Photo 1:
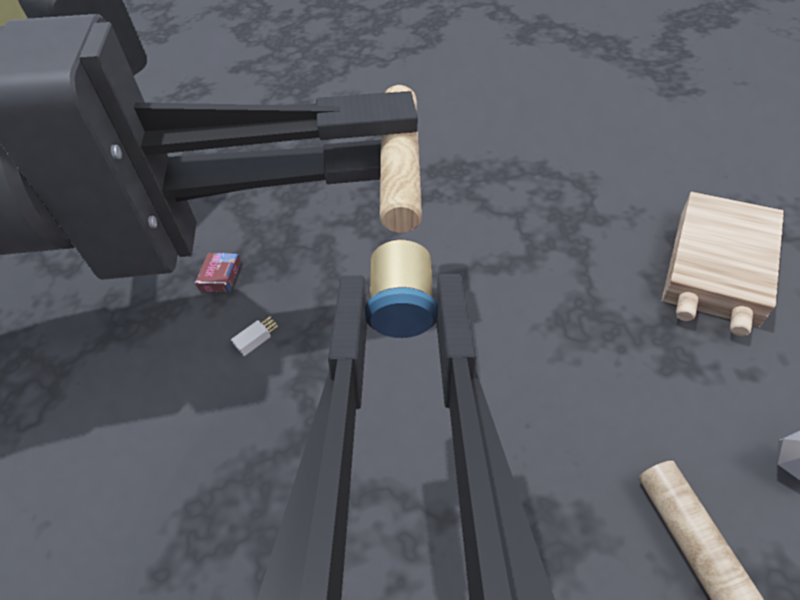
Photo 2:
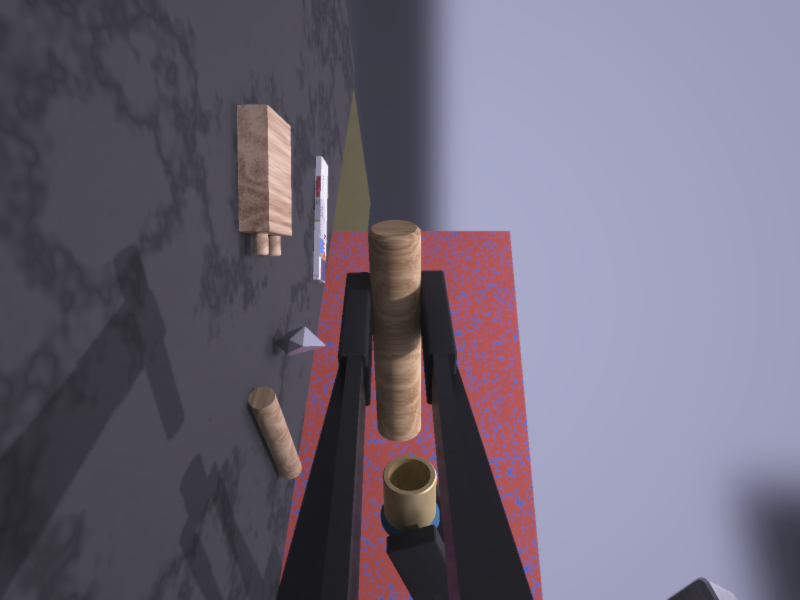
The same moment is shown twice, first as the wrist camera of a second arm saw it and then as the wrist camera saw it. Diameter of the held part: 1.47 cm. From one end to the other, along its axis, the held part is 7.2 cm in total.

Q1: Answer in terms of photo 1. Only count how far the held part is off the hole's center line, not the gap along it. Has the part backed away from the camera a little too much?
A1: Yes

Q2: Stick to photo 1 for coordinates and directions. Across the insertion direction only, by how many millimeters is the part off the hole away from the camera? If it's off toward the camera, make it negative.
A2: +3.2 mm
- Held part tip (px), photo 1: x=400, y=220
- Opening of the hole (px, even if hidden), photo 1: x=400, y=260
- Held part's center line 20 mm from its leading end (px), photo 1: x=400, y=181
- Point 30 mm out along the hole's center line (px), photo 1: x=400, y=196
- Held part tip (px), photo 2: x=399, y=428
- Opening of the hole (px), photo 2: x=409, y=474
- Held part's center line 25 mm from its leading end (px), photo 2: x=397, y=368
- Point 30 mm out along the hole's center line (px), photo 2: x=408, y=408
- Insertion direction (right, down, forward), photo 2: [0.02, 0.88, 0.48]
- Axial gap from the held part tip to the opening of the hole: 21.3 mm
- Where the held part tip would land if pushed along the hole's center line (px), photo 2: x=400, y=474
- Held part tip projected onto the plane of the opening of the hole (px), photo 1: x=401, y=266

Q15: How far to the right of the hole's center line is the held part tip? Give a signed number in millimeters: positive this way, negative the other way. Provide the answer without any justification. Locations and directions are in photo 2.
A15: -3.2
